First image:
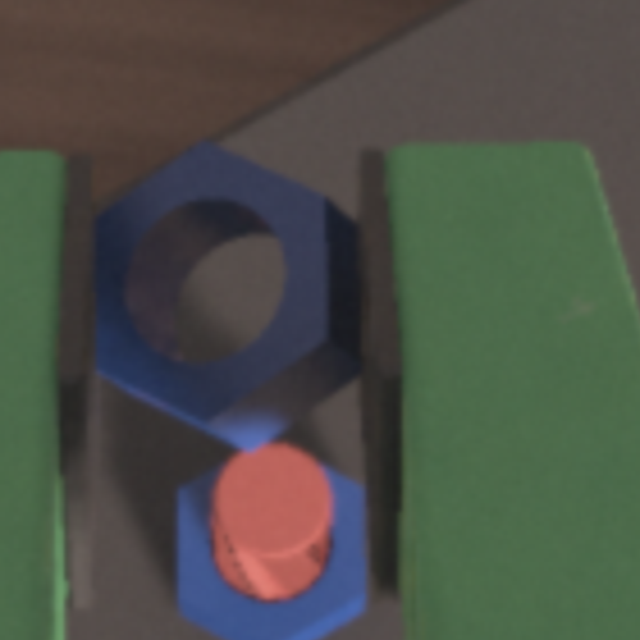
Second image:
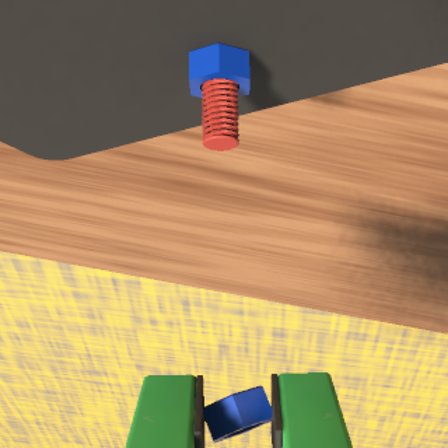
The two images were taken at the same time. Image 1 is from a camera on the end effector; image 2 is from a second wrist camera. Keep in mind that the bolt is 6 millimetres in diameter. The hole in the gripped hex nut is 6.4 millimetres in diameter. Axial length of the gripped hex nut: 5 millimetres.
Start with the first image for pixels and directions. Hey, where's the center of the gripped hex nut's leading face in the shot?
(251,315)

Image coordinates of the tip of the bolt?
(272,498)

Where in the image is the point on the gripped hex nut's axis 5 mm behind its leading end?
(205,280)

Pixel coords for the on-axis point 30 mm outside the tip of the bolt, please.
(276,335)

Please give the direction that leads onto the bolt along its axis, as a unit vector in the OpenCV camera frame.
[0.00, 0.35, 0.94]

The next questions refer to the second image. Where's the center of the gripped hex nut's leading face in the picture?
(231,398)

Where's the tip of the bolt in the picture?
(220,144)

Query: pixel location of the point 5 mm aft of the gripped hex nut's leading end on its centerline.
(243,429)

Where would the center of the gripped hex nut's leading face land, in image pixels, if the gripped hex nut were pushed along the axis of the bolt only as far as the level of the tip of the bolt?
(227,139)

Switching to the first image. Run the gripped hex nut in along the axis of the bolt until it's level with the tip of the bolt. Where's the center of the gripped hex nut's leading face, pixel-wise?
(250,543)

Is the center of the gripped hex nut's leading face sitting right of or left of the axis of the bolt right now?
Left

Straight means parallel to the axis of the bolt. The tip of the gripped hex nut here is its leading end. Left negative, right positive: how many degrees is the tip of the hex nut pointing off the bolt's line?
20°

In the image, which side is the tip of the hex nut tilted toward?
Right

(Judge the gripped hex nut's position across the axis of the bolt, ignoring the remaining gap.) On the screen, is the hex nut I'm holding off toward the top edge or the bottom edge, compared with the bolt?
bottom
